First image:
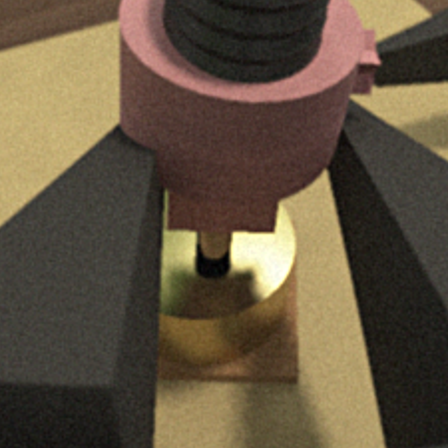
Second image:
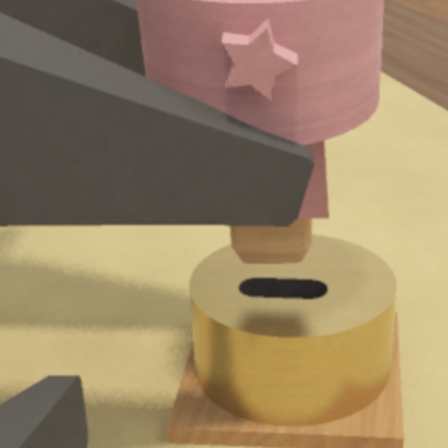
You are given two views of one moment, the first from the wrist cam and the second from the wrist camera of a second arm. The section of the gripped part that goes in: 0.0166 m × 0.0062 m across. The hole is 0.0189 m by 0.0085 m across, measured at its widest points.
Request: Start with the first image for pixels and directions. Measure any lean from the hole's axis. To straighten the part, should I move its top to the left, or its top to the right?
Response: Top to the left

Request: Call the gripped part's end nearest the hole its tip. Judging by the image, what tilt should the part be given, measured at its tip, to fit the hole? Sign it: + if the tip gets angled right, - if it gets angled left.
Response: 6°

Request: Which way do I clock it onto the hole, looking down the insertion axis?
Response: Clockwise

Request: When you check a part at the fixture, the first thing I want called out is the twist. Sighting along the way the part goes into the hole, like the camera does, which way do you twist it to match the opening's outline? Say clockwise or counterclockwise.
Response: clockwise

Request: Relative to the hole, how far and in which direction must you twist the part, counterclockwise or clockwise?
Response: Twist it 4° clockwise.

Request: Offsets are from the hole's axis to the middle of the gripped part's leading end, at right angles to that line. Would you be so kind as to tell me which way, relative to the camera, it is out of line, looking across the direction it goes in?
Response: Toward the camera

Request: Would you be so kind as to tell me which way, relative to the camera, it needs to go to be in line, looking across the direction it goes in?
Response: Away from the camera
